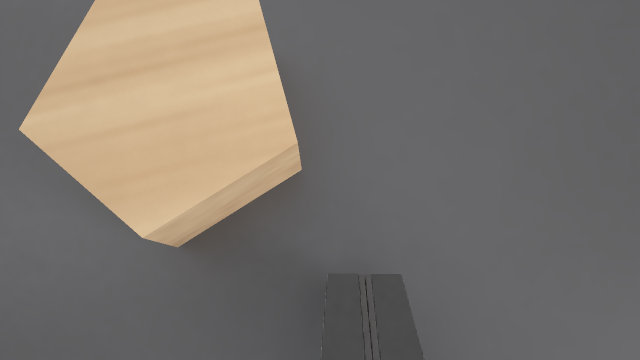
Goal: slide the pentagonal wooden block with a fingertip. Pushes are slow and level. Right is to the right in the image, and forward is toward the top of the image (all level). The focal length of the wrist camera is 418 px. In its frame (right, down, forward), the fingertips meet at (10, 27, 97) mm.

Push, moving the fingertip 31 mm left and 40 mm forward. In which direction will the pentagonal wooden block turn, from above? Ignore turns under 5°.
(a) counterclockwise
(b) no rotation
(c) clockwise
a

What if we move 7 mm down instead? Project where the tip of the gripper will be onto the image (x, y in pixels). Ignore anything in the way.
(359, 295)
